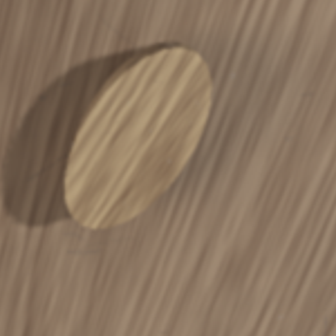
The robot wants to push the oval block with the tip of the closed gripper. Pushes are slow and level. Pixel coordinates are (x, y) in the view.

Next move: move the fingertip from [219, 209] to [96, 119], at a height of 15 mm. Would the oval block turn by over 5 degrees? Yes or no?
Yes

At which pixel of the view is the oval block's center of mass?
[135, 134]

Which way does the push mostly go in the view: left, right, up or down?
left
